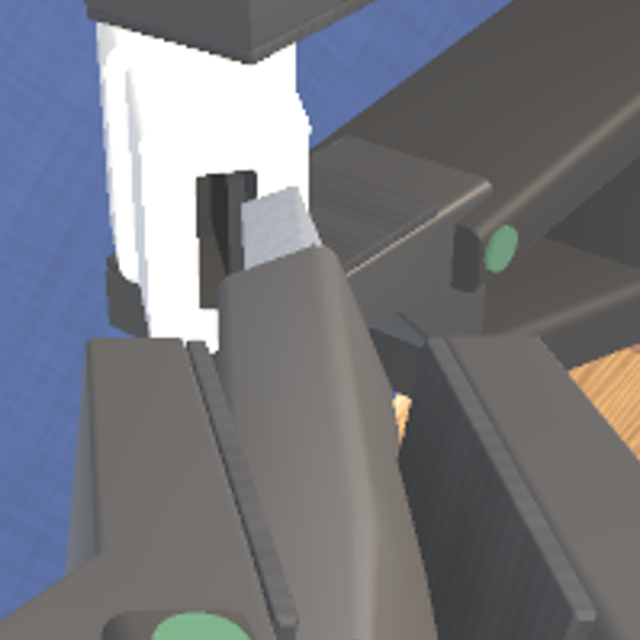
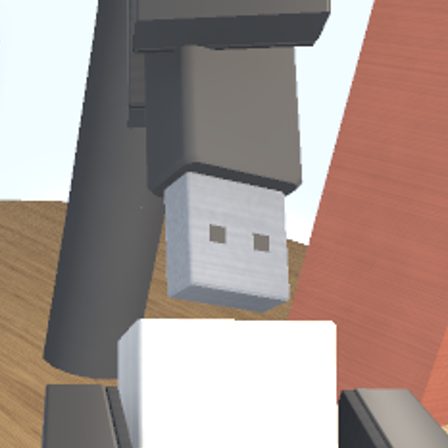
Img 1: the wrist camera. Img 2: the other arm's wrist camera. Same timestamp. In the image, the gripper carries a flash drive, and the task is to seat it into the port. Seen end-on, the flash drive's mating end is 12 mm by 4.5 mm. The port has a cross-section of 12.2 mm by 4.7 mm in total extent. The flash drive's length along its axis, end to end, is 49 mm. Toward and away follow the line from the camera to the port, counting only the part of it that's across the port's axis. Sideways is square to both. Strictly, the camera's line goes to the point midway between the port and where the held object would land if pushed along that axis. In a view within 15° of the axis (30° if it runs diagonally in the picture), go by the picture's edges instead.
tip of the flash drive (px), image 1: (295, 256)
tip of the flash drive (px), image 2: (228, 299)
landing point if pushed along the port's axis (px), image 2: (229, 323)
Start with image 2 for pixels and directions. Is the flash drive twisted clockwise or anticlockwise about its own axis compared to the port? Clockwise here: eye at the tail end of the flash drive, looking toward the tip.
anticlockwise
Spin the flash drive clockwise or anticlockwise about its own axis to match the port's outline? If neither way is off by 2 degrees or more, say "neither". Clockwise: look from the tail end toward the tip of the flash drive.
clockwise
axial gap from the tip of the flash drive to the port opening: 2.5 mm
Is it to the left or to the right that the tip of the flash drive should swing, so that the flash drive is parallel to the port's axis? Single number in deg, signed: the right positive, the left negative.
-1
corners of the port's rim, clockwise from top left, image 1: (194, 175), (256, 168), (258, 305), (199, 311)
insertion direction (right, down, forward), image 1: [0.00, -0.59, 0.81]
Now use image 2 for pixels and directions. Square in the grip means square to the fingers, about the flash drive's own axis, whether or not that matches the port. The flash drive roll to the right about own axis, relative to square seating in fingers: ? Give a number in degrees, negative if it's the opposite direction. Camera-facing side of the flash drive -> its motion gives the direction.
+28
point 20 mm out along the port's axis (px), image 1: (268, 382)
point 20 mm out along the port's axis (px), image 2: (218, 150)
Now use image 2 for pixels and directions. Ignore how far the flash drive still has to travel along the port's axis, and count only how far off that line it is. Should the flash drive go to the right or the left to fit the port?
It should go to the left.
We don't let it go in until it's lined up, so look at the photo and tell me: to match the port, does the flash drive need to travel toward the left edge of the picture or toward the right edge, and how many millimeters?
Toward the left edge, 0.8 mm
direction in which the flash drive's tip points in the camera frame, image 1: [0.12, -0.59, 0.80]
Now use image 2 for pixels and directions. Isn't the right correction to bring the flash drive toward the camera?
No
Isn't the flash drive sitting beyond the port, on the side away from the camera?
No
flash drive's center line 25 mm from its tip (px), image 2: (219, 77)
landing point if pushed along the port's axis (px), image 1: (289, 241)
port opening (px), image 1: (227, 242)
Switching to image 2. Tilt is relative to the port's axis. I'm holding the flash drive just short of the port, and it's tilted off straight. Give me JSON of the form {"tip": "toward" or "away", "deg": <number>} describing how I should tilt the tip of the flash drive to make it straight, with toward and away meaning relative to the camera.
{"tip": "away", "deg": 7}
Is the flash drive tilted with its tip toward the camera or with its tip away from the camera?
It's tilted 7° with its tip toward the camera.
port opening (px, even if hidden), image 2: (221, 332)
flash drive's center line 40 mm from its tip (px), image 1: (334, 597)
